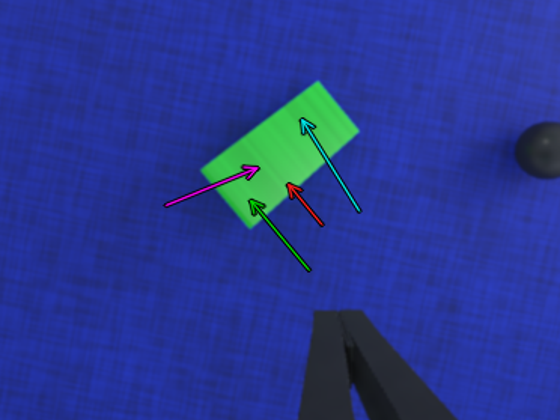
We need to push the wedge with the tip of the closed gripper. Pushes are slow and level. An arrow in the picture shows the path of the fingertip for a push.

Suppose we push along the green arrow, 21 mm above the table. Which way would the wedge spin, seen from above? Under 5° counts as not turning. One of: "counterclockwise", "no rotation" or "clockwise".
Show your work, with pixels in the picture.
The push goes from [309, 270] to [251, 200].
In the picture, it goes mostly up.
The center of mass is at [270, 163].
The push's line passes left of the center of mass.
Pushing up, left of the center of mass, turns it clockwise.
Answer: clockwise
